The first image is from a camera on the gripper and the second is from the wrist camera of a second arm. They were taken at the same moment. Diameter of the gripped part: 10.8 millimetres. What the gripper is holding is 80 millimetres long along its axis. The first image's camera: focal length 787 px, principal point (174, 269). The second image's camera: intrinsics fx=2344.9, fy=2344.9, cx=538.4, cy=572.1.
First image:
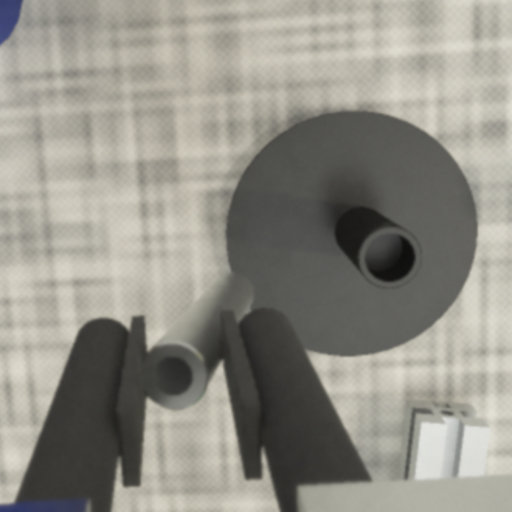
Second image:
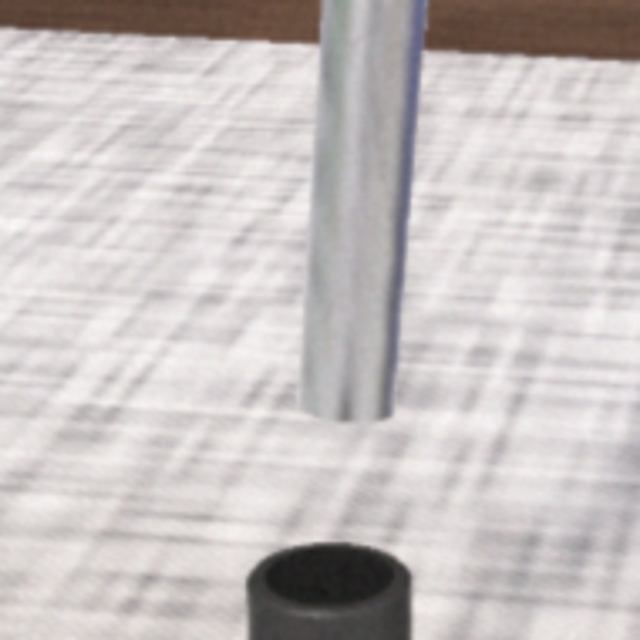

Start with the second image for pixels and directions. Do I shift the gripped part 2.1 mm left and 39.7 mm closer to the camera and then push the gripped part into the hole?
No. Swing the gripped part's tail end 5° left and 5° closer to the camera, pivoting on its tip. Then make that move, and guide it straight in.
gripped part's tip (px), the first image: (232, 293)
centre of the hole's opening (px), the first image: (390, 257)
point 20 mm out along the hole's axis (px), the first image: (407, 273)
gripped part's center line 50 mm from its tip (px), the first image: (202, 335)
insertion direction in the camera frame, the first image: [0.07, -0.19, 0.98]
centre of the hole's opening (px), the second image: (329, 575)
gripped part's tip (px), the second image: (345, 408)
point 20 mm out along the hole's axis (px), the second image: (324, 379)
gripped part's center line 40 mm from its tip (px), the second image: (372, 40)
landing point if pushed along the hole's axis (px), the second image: (345, 415)
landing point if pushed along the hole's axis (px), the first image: (232, 293)
